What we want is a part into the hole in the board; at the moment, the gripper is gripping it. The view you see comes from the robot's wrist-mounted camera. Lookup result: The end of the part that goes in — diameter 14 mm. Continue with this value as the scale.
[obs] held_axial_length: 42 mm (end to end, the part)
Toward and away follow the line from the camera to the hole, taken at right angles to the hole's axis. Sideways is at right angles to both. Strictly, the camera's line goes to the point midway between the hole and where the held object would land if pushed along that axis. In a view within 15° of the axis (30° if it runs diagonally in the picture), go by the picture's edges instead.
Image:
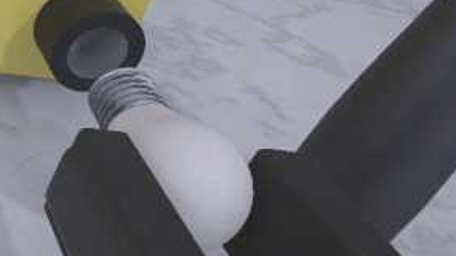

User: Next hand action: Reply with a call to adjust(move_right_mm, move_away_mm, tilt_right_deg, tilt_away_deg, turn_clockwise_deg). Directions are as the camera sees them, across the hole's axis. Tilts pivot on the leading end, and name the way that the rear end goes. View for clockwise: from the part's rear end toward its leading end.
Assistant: adjust(0.8, 0.9, 3, 1, 0)
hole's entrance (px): [97, 53]
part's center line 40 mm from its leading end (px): [196, 229]
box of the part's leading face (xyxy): [87, 66, 151, 116]
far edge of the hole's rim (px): [110, 72]
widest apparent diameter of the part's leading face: 66 px
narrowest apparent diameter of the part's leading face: 47 px
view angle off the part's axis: 41°
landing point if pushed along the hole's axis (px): [92, 52]
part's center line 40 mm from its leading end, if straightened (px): [210, 226]
